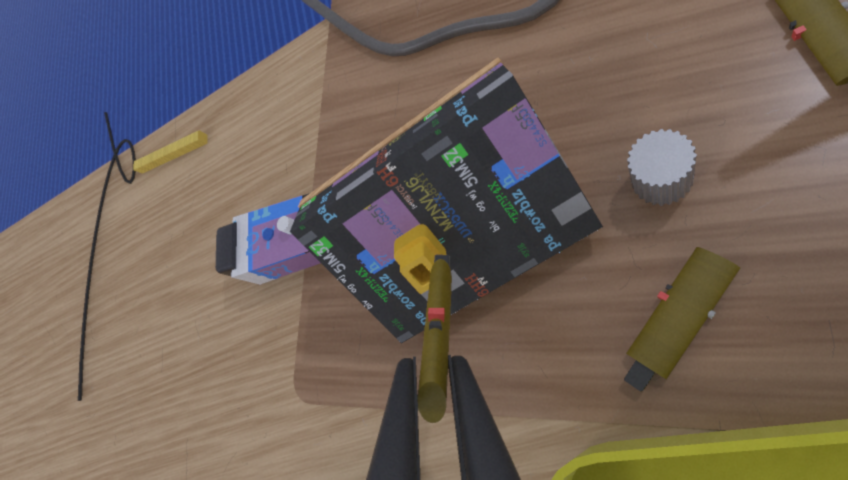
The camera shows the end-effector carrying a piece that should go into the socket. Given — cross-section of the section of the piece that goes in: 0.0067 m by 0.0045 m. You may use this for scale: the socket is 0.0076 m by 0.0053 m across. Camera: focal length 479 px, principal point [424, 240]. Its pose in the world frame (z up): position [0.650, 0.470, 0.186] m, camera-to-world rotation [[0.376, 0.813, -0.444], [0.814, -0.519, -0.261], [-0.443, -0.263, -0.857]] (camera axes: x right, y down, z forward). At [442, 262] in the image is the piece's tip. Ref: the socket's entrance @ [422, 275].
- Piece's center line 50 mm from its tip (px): [432, 396]
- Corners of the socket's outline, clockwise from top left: [408, 271], [421, 263], [435, 278], [422, 286]
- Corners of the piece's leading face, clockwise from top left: [435, 254], [448, 254], [448, 270], [435, 269]
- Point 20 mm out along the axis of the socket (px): [424, 314]
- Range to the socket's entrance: 15.7 cm
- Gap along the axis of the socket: 5.4 mm
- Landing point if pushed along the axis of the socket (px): [440, 253]
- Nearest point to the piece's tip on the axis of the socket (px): [422, 284]
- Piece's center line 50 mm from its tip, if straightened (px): [459, 385]

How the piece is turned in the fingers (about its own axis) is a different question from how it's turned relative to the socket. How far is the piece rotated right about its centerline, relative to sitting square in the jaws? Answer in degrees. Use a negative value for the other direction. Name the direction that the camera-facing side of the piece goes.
-0.2

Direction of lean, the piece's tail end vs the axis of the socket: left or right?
Left

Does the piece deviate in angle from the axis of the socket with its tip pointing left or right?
Right

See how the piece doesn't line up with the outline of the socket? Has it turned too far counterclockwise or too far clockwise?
clockwise

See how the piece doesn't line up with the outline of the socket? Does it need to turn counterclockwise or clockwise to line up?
counterclockwise

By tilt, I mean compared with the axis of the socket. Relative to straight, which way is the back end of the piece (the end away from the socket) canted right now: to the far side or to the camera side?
Far side

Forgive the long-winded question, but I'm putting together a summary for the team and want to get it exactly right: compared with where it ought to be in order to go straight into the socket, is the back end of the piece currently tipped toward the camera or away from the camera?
Away

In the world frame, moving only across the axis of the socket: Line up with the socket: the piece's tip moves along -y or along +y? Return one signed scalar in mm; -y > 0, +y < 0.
9.7

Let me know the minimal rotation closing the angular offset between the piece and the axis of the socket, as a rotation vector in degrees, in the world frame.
[-5, 0, 6]

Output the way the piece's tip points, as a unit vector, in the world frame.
[-0.79, 0.14, -0.59]

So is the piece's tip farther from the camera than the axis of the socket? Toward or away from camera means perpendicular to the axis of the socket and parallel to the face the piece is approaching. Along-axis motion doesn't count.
No

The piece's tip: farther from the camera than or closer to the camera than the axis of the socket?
Closer
